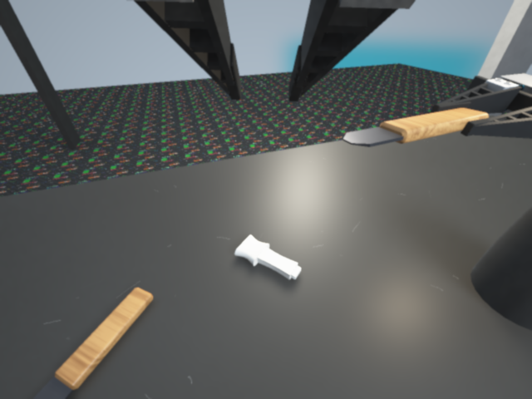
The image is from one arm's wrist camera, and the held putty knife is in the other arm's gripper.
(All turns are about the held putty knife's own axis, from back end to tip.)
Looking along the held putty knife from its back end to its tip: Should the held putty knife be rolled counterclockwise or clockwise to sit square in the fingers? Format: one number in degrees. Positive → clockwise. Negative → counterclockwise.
-11.2

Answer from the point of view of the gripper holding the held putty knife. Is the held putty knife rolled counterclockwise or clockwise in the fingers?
Clockwise

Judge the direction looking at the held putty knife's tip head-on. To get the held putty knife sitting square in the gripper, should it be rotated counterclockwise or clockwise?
Clockwise

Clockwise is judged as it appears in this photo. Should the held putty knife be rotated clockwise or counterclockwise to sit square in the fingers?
Clockwise
